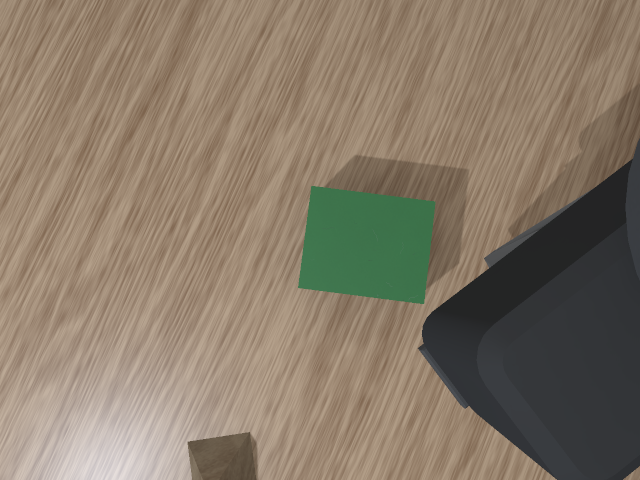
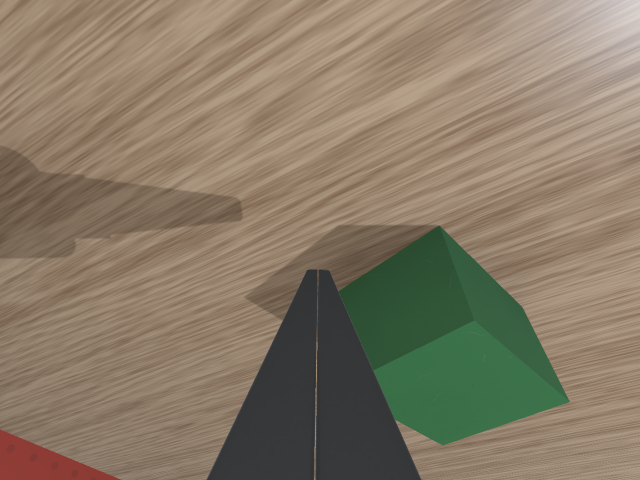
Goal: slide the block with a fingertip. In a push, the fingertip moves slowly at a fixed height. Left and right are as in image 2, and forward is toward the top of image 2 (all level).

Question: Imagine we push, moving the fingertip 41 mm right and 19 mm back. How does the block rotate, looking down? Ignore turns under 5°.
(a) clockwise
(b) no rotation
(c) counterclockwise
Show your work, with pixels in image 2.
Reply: The push goes from (318, 277) to (459, 324).
In image 2, it goes mostly right.
The center of mass is at (441, 342). Projected to the push's height, it's at (448, 369).
The push's line passes above the center of mass.
Pushing right, above the center of mass, turns it clockwise.
Answer: a

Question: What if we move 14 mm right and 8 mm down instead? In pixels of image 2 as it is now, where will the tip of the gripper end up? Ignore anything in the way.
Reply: (368, 256)

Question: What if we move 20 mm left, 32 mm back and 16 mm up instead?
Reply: (249, 395)
